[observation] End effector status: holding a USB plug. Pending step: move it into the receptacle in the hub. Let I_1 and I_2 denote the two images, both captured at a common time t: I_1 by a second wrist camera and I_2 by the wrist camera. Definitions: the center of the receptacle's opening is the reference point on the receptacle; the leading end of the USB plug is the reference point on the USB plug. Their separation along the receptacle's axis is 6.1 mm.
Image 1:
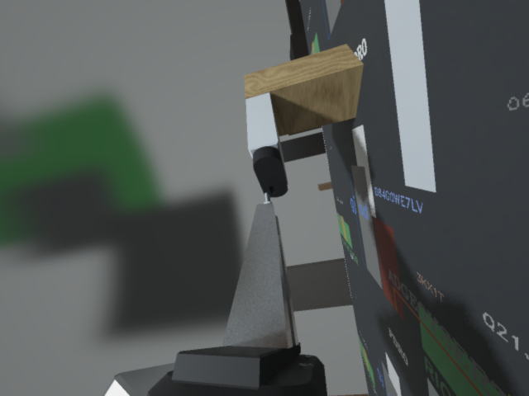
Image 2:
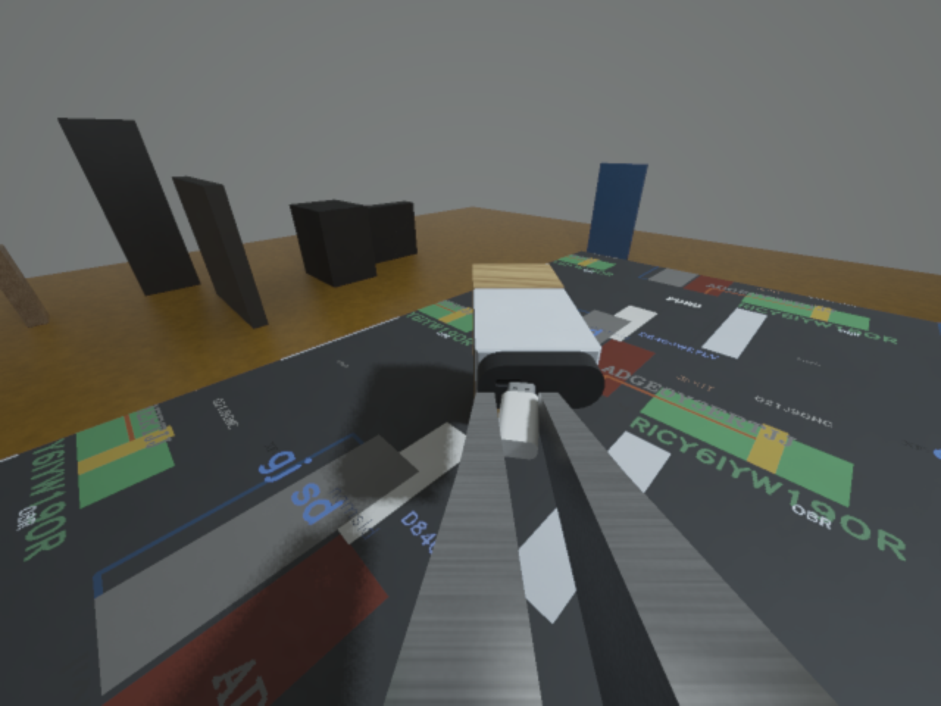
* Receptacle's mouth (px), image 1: (272, 190)
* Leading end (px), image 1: (267, 195)
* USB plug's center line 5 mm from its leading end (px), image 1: (268, 201)
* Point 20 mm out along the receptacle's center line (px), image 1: (275, 214)
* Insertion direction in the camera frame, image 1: [-0.08, -0.81, 0.58]
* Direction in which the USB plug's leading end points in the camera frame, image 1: [-0.11, -0.89, 0.43]
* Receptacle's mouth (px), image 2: (508, 382)
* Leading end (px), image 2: (521, 385)
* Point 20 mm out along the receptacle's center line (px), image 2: (514, 424)
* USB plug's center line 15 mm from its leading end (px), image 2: (518, 417)
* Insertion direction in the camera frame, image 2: [0.00, -0.51, 0.86]
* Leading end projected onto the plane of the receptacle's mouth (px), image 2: (519, 374)
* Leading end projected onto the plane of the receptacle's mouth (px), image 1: (266, 188)
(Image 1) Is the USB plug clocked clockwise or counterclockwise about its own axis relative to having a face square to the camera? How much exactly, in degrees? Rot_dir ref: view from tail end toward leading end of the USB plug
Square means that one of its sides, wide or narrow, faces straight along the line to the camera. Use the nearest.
Unclear from this view: probably between 10° clockwise and 23° counterclockwise. A closer look or another angle would help.
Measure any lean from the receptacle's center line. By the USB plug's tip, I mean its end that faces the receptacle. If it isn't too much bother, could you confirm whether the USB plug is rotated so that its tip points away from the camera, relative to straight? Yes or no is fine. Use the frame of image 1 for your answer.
No
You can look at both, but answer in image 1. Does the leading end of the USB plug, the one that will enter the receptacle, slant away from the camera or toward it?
toward
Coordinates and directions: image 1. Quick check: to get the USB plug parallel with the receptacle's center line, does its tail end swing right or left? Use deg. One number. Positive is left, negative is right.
+1
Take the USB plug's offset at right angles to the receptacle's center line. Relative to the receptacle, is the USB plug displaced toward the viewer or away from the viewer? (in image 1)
Toward the viewer
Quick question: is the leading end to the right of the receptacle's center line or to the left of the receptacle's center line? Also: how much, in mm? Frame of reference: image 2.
3.9 mm right
